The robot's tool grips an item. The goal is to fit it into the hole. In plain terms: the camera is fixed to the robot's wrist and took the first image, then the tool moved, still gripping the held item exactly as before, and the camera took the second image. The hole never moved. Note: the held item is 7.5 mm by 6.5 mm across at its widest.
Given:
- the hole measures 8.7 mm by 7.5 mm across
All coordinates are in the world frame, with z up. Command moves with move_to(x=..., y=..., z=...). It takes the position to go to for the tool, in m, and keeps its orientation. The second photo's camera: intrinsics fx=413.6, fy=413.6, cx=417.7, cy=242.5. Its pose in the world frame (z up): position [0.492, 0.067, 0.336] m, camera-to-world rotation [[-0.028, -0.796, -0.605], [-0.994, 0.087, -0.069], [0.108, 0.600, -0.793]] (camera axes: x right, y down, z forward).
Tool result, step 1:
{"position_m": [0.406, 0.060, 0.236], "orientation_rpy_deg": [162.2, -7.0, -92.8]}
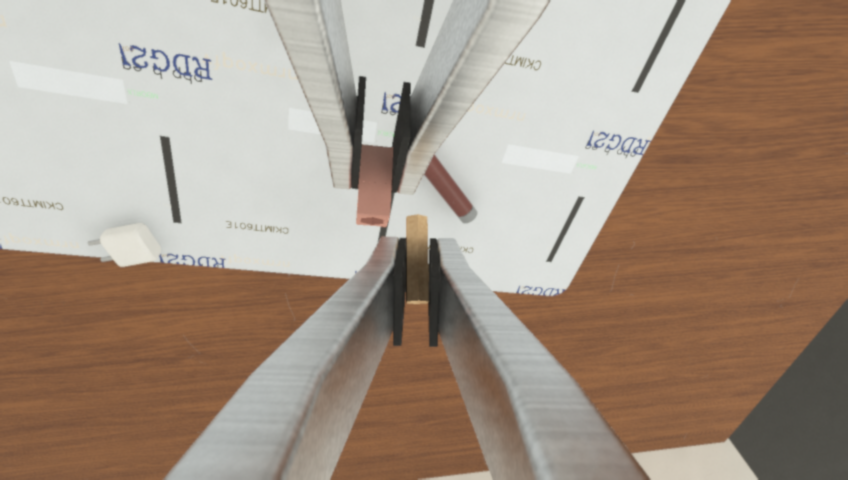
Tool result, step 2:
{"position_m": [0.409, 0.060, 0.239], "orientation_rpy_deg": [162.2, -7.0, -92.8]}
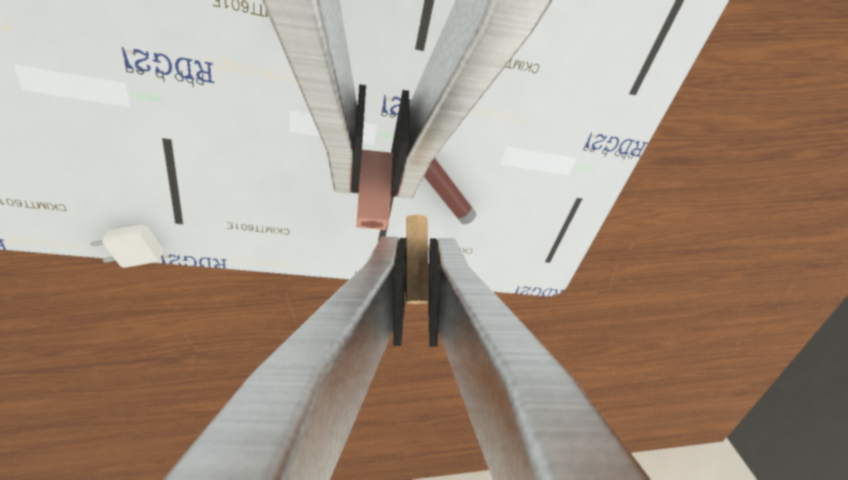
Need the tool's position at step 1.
[0.406, 0.060, 0.236]
